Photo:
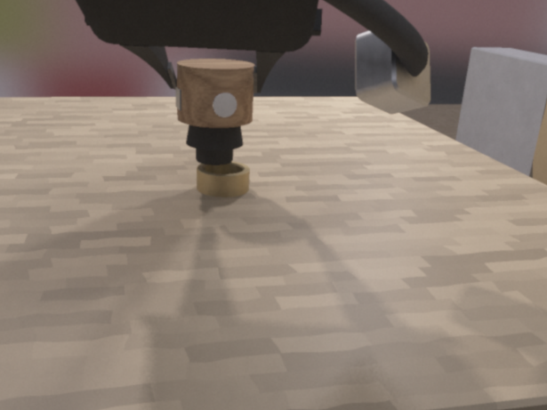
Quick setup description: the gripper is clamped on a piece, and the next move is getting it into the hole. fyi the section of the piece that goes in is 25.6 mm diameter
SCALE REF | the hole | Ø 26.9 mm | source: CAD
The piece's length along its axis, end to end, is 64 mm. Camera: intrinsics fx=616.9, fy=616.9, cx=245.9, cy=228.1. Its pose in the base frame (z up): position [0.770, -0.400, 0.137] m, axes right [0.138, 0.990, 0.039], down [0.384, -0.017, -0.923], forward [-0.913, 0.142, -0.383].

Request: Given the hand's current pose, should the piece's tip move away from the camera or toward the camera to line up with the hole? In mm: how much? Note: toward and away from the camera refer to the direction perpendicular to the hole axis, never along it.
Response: Unclear from this view: probably between 7.0 mm toward and 3.0 mm away. I'd look again from closer, or from another side.
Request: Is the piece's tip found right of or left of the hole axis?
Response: left
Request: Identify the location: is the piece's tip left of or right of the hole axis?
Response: left
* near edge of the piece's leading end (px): [214, 165]
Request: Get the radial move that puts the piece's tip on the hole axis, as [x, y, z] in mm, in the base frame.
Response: [4.6, 5.8, 0.0]
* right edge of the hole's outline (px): [243, 168]
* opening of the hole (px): [223, 167]
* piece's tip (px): [214, 160]
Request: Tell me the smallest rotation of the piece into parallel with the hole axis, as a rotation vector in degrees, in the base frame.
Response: [0, 0, 0]
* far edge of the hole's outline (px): [223, 162]
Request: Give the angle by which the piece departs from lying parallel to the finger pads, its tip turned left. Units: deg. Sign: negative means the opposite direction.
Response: 0
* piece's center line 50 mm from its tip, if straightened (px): [215, 85]
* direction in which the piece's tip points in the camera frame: [-0.04, 0.93, 0.38]
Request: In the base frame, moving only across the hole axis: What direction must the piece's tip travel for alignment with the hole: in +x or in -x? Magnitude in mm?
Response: +x, 4.6 mm
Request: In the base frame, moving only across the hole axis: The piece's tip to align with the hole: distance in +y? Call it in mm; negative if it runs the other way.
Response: 5.8
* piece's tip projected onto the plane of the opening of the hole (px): [214, 165]
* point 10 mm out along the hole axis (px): [223, 153]
